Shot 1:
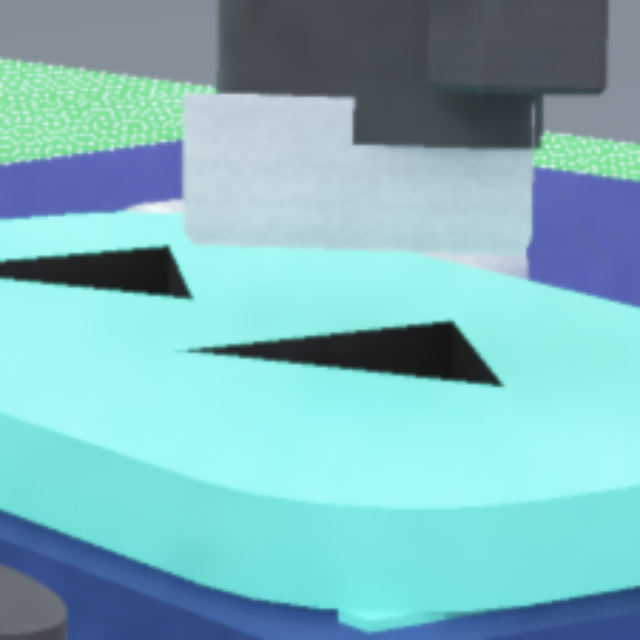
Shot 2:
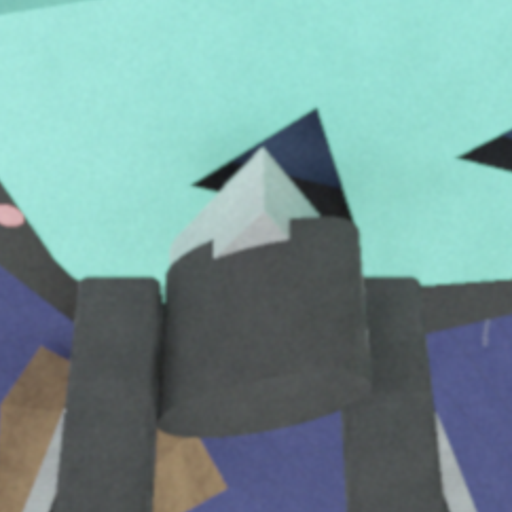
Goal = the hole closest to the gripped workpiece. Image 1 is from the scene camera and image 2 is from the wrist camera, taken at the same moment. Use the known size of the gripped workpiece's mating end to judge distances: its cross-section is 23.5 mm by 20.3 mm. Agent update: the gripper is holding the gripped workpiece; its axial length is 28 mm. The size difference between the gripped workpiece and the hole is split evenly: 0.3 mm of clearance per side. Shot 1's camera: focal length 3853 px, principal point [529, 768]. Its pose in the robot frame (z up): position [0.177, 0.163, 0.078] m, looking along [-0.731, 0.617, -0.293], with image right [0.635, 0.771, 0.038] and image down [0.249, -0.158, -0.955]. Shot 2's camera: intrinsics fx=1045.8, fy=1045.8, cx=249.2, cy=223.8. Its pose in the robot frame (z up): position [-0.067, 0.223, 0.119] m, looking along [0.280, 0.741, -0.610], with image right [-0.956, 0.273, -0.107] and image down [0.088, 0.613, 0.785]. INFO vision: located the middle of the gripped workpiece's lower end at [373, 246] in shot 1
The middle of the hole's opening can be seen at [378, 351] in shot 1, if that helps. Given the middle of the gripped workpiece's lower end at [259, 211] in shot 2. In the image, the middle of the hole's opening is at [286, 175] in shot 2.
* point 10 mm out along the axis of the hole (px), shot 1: [382, 208]
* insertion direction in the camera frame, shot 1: [-0.04, 0.96, 0.29]
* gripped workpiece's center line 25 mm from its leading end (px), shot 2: [260, 385]
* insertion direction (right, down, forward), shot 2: [0.11, -0.79, 0.61]
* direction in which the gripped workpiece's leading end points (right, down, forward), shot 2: [0.00, -0.81, 0.59]
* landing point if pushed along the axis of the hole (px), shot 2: [265, 165]
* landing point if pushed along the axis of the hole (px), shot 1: [370, 360]

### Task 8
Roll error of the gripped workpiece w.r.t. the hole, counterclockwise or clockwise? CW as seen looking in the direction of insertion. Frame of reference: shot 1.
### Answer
counterclockwise

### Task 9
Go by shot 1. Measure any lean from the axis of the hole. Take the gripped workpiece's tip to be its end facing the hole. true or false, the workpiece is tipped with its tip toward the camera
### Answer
true

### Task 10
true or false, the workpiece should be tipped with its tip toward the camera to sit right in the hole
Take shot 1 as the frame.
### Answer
false

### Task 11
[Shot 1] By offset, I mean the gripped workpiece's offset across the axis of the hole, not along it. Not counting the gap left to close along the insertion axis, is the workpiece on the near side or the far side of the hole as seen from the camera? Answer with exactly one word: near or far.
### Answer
near

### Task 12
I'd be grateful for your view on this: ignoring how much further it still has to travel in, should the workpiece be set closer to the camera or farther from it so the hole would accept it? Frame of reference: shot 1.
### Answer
farther
